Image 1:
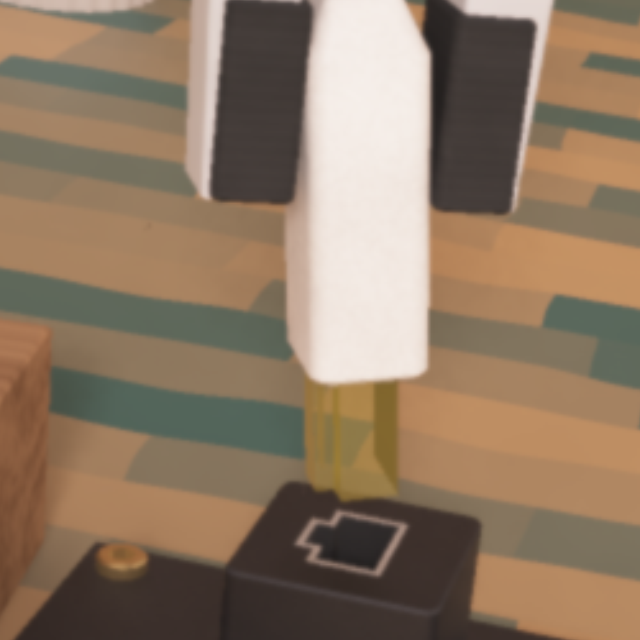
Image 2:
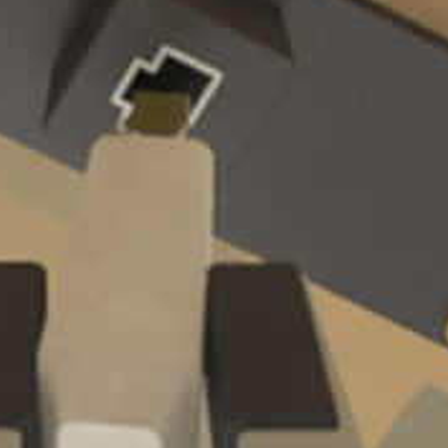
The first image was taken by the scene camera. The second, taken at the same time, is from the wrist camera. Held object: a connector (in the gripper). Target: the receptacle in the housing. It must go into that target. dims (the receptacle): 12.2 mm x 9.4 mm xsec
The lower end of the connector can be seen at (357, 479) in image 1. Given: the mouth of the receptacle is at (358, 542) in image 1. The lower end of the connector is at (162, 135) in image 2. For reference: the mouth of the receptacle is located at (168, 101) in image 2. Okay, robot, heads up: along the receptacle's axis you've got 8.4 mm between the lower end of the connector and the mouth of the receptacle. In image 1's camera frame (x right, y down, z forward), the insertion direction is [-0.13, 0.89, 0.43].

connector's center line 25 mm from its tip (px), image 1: (356, 272)
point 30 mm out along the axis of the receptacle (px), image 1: (383, 303)
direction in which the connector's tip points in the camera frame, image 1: [-0.03, 0.91, 0.42]
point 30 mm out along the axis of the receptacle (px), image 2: (174, 240)
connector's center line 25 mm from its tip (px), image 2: (144, 249)
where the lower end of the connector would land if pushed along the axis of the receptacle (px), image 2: (161, 101)
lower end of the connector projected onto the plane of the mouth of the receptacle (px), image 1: (350, 543)

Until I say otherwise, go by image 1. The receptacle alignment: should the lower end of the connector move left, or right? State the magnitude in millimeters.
0.8 mm right

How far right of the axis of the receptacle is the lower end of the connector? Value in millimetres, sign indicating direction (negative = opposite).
-0.8

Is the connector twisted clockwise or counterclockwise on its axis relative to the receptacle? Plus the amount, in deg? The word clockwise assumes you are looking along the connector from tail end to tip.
28° counterclockwise

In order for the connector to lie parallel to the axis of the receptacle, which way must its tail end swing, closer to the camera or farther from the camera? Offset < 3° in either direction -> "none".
none

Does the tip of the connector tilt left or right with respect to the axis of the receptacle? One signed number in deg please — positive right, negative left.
6

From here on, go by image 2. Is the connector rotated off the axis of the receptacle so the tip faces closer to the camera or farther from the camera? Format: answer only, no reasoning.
farther

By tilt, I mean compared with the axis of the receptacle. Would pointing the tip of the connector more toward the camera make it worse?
No

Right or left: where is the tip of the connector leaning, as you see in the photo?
right

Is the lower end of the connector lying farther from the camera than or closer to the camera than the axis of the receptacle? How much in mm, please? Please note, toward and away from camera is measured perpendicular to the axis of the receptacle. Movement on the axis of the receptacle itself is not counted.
0.1 mm farther
